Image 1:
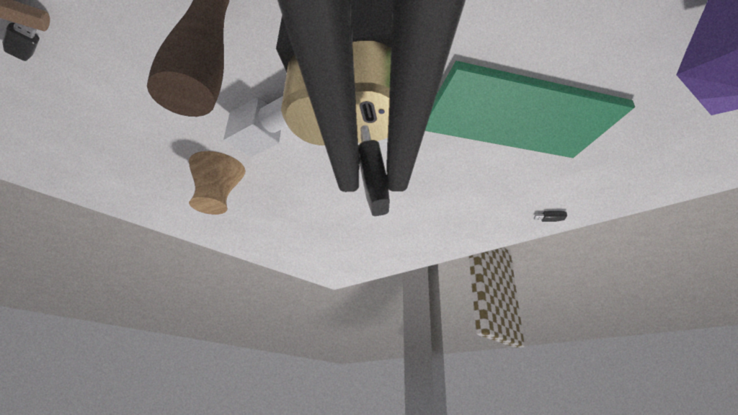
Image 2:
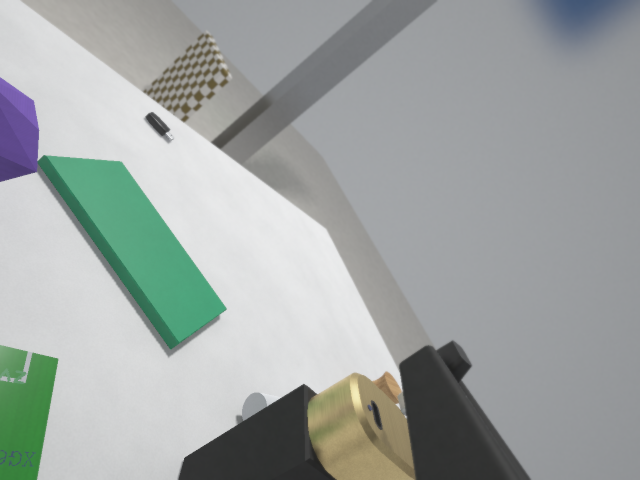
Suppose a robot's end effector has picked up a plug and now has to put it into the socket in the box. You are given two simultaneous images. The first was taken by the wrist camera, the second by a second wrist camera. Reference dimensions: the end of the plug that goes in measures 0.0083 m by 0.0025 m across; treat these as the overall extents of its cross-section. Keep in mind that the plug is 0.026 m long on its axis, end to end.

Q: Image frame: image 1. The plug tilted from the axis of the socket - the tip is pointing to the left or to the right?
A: left

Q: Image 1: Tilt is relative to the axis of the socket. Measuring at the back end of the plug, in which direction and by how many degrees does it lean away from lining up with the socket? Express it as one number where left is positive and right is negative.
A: -11°

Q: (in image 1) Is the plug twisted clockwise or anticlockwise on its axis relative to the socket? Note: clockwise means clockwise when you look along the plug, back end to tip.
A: clockwise

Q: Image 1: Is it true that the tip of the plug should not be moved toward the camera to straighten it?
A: Yes

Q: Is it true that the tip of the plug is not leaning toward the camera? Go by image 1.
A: No
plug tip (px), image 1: x=364, y=133
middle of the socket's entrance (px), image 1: x=368, y=112
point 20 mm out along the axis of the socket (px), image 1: x=366, y=164
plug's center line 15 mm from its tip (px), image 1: x=373, y=174
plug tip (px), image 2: x=401, y=405
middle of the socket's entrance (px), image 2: x=376, y=414
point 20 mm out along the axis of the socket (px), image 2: x=429, y=385
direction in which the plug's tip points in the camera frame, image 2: [-0.65, 0.72, 0.25]
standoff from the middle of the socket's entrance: 8.8 mm
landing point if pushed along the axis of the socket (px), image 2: x=378, y=418
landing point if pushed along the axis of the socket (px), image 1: x=365, y=110

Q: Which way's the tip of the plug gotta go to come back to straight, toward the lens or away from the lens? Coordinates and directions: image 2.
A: Toward

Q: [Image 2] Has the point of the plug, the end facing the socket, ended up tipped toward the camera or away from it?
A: Away from it

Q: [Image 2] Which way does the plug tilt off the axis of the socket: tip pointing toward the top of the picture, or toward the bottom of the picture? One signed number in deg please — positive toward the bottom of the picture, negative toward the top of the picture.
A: +10
